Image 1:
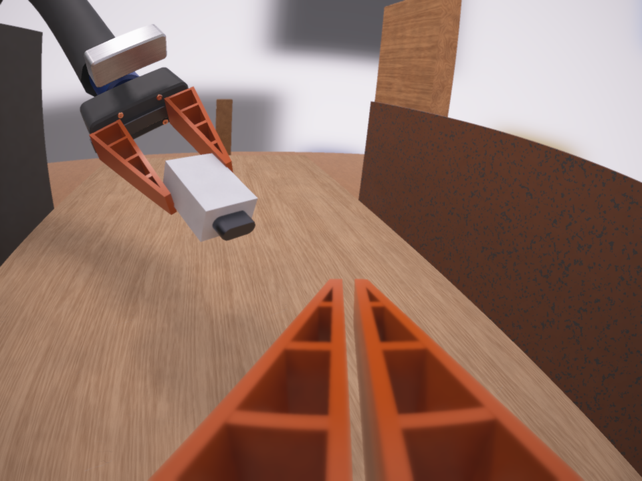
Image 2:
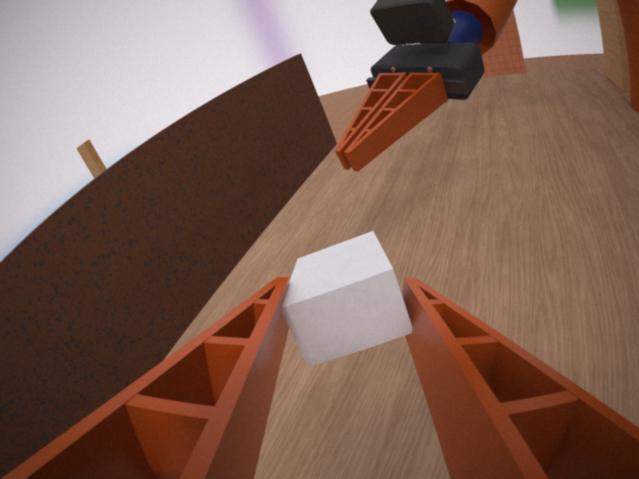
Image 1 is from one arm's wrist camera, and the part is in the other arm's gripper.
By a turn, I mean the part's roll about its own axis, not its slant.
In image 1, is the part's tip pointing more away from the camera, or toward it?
Toward

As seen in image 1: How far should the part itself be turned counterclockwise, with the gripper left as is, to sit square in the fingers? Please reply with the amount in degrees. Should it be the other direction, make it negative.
21

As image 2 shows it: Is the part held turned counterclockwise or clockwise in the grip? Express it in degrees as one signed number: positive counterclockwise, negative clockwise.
21

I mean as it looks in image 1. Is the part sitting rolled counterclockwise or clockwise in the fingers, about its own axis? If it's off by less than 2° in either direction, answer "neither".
Clockwise

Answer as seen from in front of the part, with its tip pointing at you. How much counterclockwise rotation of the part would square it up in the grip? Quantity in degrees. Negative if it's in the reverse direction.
21
